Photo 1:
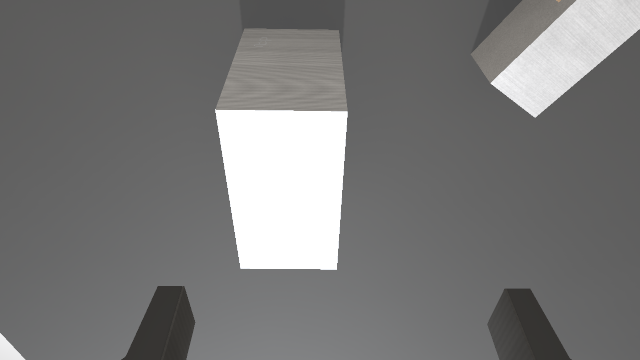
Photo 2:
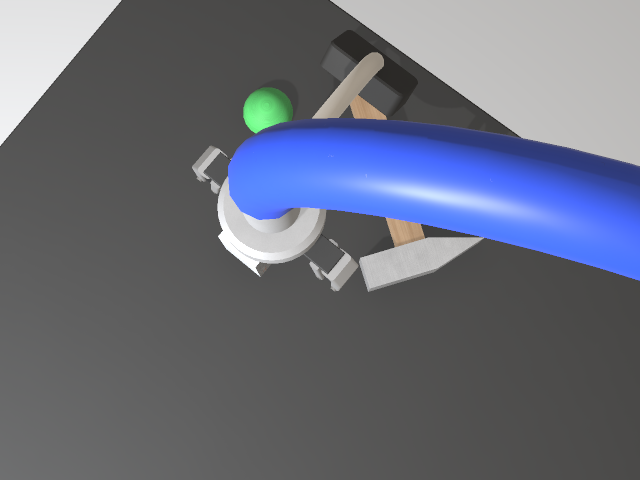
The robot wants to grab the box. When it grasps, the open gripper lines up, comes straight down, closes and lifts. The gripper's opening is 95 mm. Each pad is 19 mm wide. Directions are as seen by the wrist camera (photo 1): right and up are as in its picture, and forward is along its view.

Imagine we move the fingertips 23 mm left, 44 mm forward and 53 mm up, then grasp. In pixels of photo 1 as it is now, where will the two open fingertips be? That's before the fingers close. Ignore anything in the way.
(168, 144) and (396, 147)

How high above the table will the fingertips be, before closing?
43 mm

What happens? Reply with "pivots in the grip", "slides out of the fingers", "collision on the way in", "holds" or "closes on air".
holds
